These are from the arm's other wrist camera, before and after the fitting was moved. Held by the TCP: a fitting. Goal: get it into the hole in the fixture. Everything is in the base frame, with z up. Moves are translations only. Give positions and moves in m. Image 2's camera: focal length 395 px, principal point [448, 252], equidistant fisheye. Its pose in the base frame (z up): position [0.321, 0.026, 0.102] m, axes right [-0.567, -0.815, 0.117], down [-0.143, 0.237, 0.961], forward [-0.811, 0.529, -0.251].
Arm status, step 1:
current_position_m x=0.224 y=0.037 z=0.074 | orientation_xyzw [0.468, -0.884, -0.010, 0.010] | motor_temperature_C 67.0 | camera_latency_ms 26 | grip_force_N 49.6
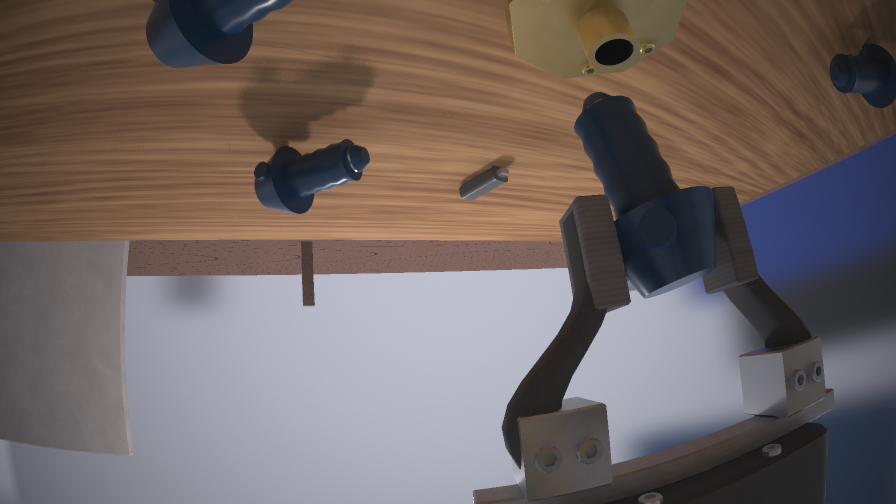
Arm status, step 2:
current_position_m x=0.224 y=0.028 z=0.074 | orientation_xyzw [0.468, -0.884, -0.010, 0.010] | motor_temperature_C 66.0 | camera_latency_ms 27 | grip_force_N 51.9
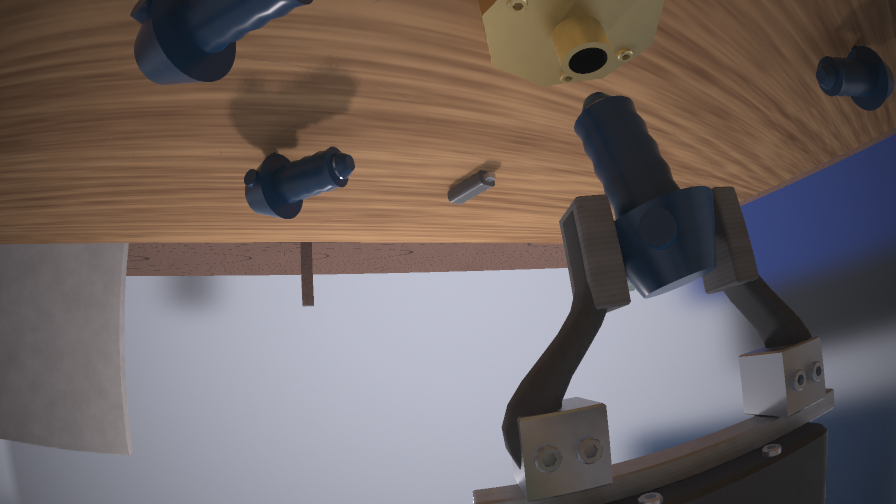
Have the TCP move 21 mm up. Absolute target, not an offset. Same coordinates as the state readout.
x=0.224 y=0.028 z=0.095
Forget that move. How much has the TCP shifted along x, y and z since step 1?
x=0.000 y=-0.009 z=0.000
